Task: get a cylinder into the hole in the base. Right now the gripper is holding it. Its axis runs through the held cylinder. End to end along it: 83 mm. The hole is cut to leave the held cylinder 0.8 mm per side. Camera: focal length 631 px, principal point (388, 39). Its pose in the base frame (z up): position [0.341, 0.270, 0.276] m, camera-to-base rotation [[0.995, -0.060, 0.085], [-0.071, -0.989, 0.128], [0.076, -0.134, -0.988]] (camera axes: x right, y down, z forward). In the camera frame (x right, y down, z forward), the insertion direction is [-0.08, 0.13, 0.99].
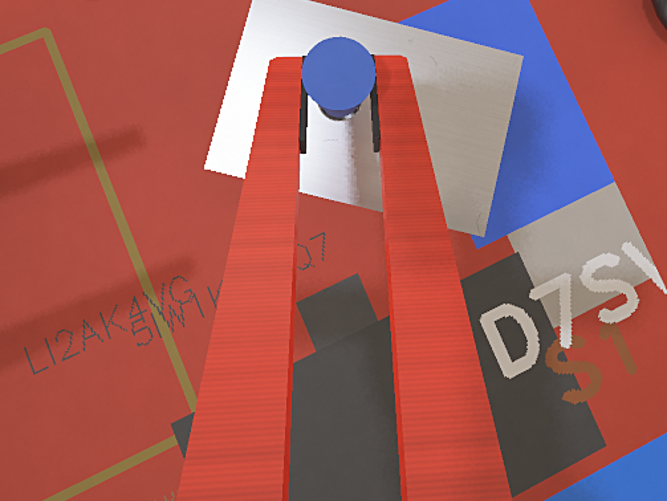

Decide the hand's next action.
It's lined up and straight, so slide it straight in.
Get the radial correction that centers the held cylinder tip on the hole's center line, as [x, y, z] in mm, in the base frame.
[0.1, 0.0, 0.0]
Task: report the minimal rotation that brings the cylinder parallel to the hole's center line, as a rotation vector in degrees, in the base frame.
[0, 0, 0]
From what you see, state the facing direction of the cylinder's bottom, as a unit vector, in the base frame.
[0.00, 0.00, -1.00]
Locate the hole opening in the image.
(340, 98)
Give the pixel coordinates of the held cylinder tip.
(339, 97)
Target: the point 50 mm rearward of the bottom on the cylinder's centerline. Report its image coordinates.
(339, 86)
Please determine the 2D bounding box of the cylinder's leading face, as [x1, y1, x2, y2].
[319, 77, 359, 117]
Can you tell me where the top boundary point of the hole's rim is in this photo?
(340, 76)
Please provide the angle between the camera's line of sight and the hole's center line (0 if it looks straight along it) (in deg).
2 degrees
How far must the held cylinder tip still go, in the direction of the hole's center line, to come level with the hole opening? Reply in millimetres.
Unclear from nearly end-on: roughly 0 to 11 mm. A look from the side would help.
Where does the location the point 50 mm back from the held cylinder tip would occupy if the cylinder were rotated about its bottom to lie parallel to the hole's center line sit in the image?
(339, 86)
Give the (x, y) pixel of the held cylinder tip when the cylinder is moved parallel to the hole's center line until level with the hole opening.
(339, 98)
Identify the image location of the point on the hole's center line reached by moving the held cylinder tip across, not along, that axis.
(340, 97)
